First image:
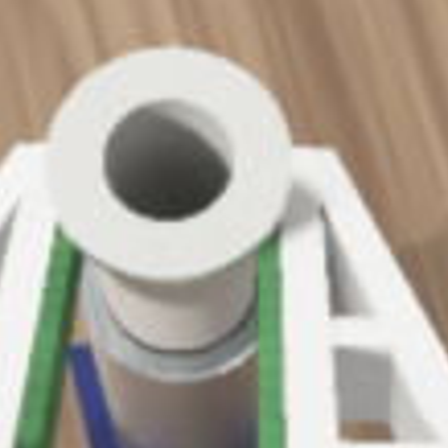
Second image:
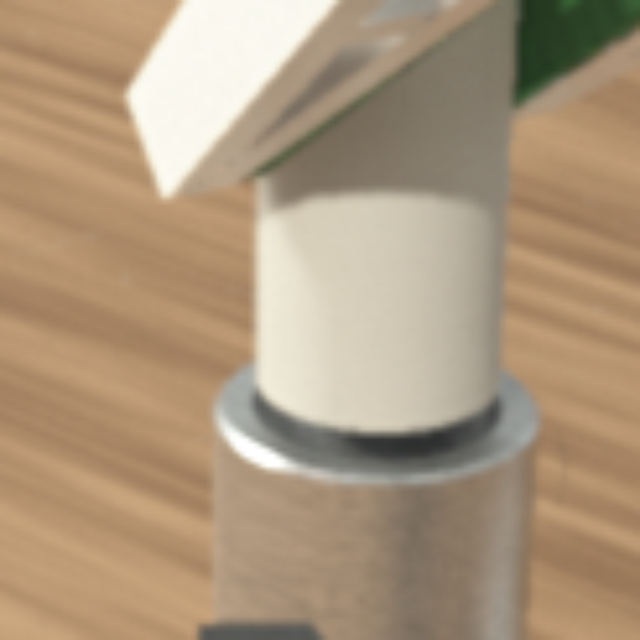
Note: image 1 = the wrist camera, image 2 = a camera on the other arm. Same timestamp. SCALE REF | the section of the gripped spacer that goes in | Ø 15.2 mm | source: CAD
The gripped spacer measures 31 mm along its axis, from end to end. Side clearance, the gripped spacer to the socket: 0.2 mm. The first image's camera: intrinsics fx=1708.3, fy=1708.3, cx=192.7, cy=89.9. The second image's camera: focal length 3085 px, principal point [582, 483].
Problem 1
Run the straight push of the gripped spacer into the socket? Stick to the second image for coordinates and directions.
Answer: Yes. It's lined up and straight, so guide it straight in.
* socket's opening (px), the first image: [180, 280]
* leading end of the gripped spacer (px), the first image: [179, 275]
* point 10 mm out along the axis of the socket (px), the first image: [177, 248]
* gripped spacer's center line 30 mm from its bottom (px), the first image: [168, 164]
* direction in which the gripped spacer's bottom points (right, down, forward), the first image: [0.02, 0.41, 0.91]
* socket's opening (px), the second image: [377, 403]
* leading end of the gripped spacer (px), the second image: [379, 376]
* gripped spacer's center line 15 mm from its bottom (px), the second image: [384, 152]
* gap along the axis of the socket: 2.0 mm
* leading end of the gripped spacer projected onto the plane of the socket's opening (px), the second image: [378, 404]
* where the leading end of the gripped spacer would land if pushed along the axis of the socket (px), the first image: [179, 281]

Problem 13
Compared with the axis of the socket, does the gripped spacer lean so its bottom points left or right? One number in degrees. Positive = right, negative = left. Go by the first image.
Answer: 0
